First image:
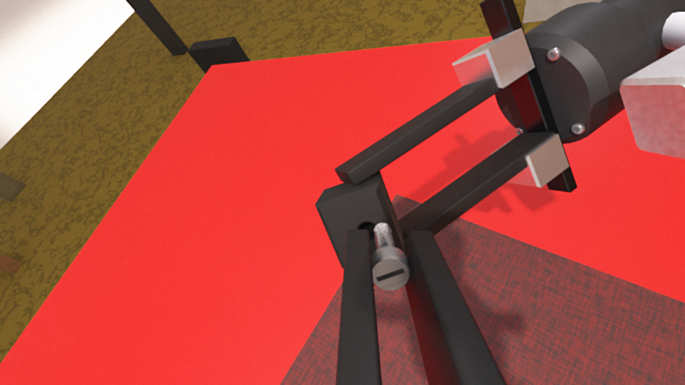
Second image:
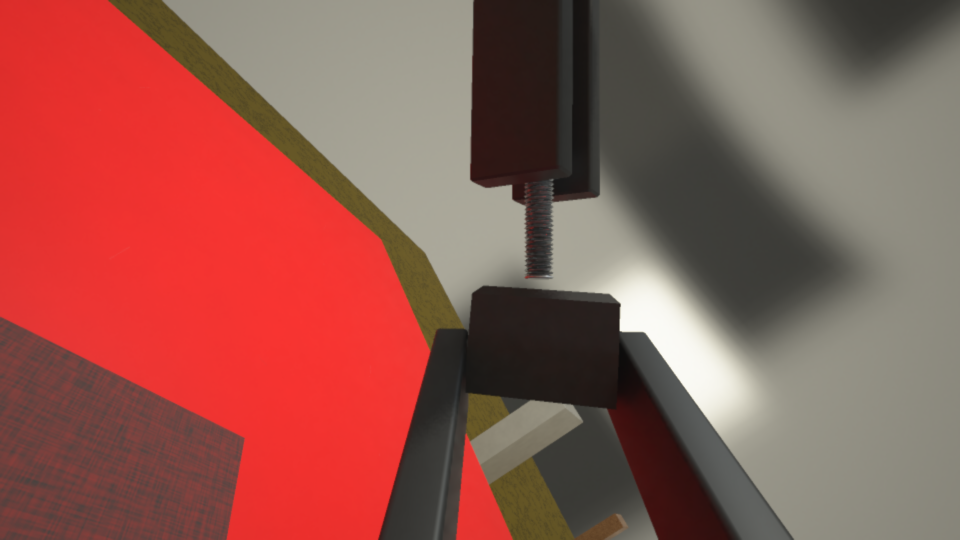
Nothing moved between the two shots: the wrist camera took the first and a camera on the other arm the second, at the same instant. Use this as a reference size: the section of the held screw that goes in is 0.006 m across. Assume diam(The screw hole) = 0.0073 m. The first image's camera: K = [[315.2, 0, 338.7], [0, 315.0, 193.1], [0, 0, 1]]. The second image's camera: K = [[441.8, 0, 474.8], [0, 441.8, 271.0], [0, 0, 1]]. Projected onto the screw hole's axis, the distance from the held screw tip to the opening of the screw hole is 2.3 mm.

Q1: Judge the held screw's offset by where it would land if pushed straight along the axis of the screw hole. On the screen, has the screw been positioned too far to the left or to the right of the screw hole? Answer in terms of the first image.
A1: It has been positioned too far to the right.
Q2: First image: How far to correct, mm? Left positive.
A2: 5 mm
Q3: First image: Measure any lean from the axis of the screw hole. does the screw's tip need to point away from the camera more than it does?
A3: yes
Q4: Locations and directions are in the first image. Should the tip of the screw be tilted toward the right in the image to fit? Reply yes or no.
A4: yes
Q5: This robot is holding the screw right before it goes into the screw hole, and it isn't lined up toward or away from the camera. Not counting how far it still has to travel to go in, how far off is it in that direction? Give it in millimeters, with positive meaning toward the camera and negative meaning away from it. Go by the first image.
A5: +2 mm
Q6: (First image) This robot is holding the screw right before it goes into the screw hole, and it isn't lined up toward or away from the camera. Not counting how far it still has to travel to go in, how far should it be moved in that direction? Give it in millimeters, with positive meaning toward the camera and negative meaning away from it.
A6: -2 mm
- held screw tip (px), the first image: (382, 229)
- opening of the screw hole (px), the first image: (367, 232)
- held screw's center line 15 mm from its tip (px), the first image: (386, 251)
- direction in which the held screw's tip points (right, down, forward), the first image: [0.05, -0.34, 0.94]
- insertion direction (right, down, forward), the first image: [0.14, -0.31, 0.94]
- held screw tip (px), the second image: (539, 278)
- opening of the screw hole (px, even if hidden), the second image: (538, 292)
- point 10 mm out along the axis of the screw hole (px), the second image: (541, 246)
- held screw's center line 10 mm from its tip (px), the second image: (538, 229)
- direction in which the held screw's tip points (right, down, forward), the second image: [-0.01, 1.00, -0.07]
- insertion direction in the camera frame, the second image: [-0.08, 0.99, -0.13]
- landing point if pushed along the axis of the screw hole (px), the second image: (538, 290)
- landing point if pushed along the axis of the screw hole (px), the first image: (382, 227)
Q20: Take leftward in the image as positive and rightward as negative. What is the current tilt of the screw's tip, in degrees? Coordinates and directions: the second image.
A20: -4°
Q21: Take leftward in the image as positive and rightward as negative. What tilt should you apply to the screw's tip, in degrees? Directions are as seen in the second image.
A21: 4°
